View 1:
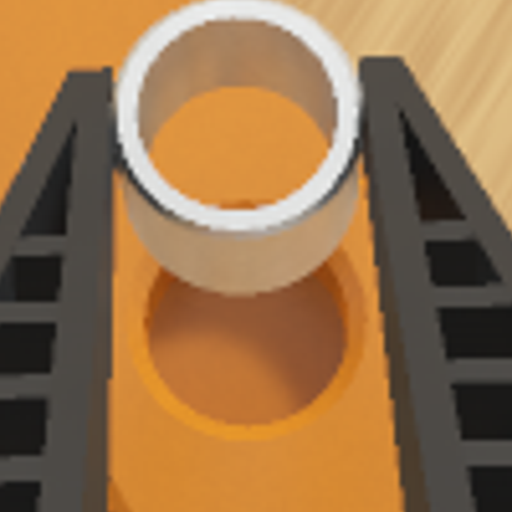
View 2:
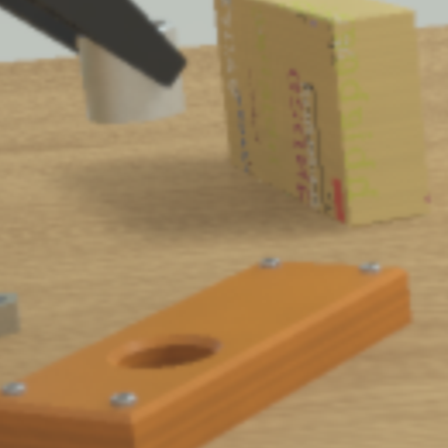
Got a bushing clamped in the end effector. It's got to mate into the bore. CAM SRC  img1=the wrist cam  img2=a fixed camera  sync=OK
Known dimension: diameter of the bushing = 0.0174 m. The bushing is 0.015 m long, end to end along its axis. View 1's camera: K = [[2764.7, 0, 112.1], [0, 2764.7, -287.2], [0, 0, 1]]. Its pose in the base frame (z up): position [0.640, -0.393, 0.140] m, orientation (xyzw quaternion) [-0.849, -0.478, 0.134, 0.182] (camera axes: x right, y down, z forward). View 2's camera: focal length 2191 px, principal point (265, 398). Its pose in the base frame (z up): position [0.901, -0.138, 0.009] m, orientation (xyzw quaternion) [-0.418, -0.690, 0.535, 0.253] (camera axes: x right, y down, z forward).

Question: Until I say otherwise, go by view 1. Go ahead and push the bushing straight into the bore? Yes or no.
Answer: Yes. It's lined up and straight, so slide it straight in.
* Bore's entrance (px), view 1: (246, 318)
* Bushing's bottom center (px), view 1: (240, 176)
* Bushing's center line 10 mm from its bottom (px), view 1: (238, 135)
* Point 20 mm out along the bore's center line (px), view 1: (243, 259)
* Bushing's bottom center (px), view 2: (136, 113)
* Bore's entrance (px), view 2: (164, 351)
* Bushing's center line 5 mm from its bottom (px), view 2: (133, 85)
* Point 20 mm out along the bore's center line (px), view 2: (152, 244)
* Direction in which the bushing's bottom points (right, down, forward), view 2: [0.10, 0.95, 0.30]
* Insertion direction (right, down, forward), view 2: [0.10, 0.95, 0.30]
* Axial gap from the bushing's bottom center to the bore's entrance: 4.39 cm
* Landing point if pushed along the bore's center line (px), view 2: (164, 351)
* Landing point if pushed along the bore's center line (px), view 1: (246, 320)
